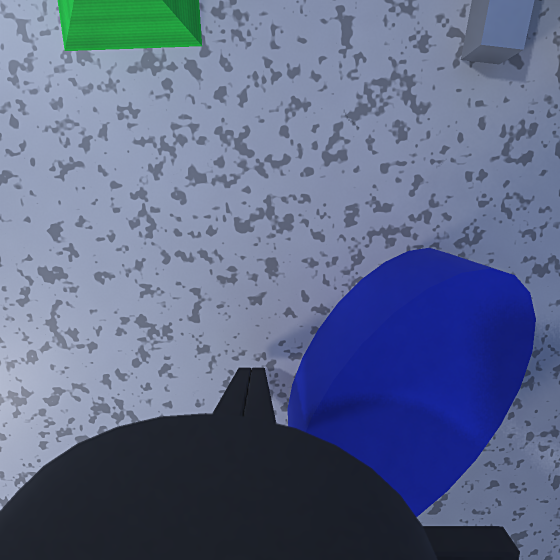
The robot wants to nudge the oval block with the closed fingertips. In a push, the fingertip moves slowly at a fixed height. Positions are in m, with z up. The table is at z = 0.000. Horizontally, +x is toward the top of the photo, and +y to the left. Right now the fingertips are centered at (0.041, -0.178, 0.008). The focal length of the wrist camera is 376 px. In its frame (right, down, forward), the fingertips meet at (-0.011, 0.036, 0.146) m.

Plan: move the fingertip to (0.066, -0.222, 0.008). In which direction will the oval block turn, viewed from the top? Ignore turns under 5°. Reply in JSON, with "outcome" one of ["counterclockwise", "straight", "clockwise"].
{"outcome": "clockwise"}
